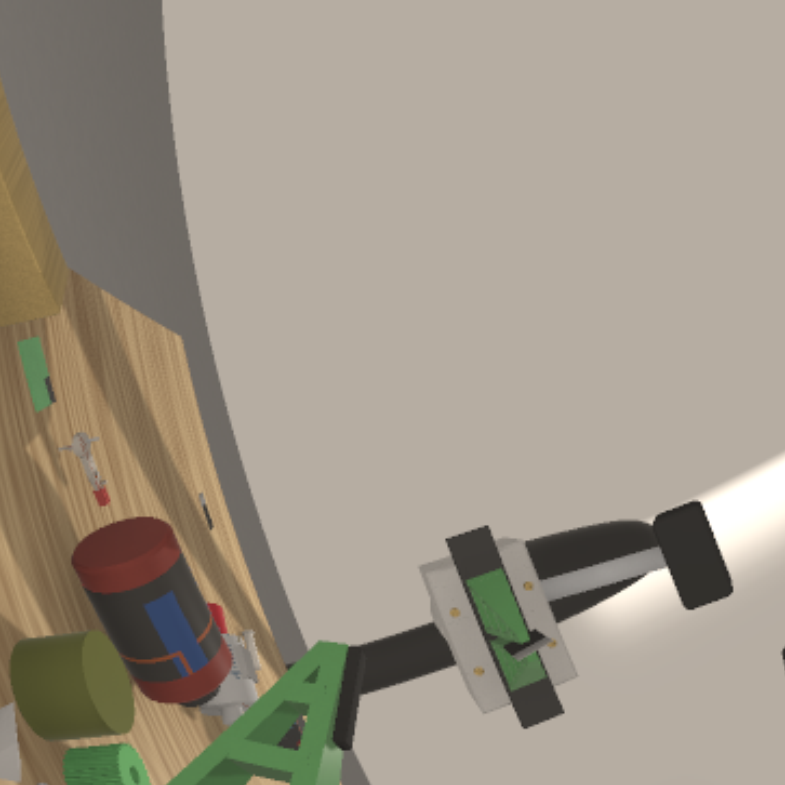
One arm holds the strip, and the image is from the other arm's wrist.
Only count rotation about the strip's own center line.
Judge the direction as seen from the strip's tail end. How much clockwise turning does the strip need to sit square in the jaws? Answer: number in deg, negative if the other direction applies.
-8.7

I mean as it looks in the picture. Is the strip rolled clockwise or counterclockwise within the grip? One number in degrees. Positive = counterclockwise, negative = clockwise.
+8.7
